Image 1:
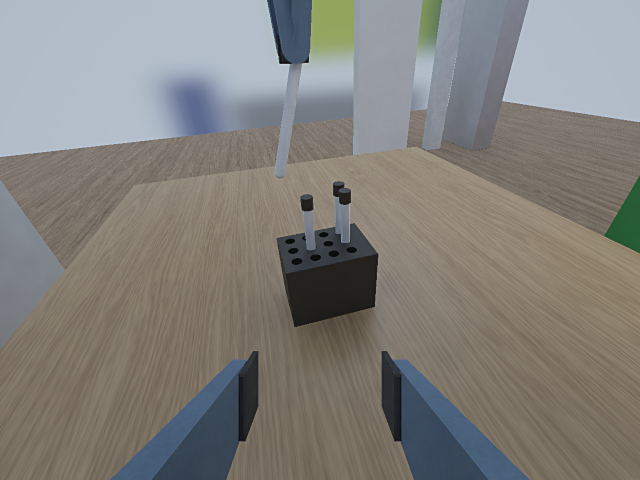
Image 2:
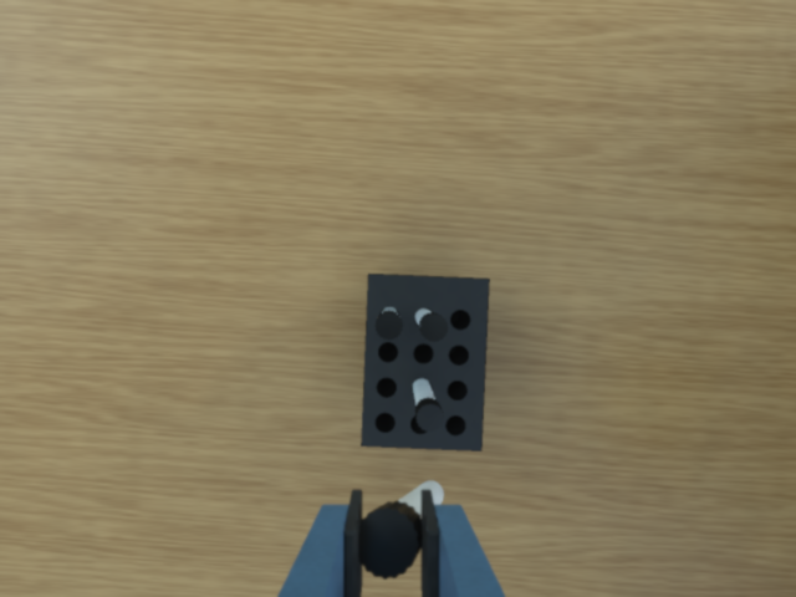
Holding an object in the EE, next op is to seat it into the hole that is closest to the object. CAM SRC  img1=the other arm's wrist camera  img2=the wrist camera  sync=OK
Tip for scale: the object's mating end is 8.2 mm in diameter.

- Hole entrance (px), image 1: (293, 250)
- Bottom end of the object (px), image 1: (279, 178)
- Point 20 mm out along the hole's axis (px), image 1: (290, 231)
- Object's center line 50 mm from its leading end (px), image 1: (289, 107)
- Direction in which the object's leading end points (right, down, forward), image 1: [-0.19, 0.93, 0.32]
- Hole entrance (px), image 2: (420, 424)
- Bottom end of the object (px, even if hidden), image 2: (431, 493)
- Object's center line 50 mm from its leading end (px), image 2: (414, 511)
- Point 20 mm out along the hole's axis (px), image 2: (423, 437)
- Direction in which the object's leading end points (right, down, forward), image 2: [0.16, 0.29, 0.94]
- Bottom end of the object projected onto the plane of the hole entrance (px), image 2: (419, 431)
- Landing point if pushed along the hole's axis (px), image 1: (289, 251)
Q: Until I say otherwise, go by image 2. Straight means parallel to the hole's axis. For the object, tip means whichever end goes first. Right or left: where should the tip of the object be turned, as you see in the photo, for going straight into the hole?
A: left
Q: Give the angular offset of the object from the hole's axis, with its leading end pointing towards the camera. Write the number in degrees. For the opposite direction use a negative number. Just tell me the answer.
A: -20
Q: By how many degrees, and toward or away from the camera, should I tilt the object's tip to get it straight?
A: 20 degrees, toward the camera.
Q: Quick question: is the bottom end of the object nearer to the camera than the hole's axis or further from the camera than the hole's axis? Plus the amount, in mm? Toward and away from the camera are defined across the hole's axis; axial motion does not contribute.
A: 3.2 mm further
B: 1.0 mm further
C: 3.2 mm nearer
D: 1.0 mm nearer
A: A
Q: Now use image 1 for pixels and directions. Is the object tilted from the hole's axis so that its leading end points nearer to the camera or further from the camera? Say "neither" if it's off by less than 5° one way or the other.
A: Nearer
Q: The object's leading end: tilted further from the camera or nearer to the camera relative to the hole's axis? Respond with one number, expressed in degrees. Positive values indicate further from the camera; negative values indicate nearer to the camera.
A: -12
